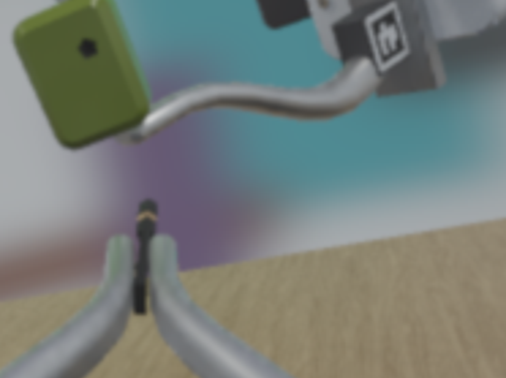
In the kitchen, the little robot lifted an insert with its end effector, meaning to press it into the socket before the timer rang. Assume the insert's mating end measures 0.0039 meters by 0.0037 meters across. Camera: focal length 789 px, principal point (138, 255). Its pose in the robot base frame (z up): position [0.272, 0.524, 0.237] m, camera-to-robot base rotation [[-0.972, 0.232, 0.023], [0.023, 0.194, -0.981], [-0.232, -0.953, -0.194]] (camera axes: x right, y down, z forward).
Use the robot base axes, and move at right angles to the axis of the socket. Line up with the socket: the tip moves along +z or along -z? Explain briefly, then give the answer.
Move right ≈ -11.9 mm, along [-0.97, 0.06, -0.24]
Move toward the bottom of the picture ≈ -30.8 mm, along [0.22, -0.18, -0.96]
z: -11.9 × -0.24 + -30.8 × -0.96 = 32.4 mm
Answer: +z

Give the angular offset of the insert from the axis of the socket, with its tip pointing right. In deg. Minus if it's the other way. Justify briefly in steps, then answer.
Tip at (148, 205)
30 mm back along its center line: (140, 298)
If it were straight, that would be at (142, 261)
The difference has a component of 3.1 px left
At about 5.87 px/mm, that's 3.1 / 5.87 = 0.5 mm
Its tail end leans asin(0.5 / 30) = 1° that way, so its tip points right
Answer: +1

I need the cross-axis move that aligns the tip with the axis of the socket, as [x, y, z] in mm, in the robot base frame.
[4.6, 4.9, 32.3]

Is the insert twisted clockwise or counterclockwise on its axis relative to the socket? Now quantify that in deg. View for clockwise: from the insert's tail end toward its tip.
Can't tell exactly from this view: probably between 29 deg clockwise and 3 deg counterclockwise. I'd look again from closer, or from another side.

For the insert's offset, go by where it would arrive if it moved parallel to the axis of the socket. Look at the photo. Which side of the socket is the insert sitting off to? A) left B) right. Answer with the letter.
B

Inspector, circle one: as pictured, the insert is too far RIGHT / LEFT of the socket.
Right

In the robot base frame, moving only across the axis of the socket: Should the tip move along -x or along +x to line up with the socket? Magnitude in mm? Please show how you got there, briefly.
Move right ≈ -11.9 mm, along [-0.97, 0.06, -0.24]
Move toward the bottom of the picture ≈ -30.8 mm, along [0.22, -0.18, -0.96]
x: -11.9 × -0.97 + -30.8 × 0.22 = 4.8 mm
Answer: 4.8 mm +x

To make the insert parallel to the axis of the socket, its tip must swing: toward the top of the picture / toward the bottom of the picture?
Down

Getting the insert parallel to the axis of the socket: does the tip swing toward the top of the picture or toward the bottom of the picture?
Down

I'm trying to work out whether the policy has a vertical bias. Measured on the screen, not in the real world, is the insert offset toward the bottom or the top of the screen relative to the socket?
Bottom

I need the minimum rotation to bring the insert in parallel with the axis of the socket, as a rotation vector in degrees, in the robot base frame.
[13, -1, 4]

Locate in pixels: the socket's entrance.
(88, 48)

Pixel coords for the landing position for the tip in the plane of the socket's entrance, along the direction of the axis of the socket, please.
(149, 201)
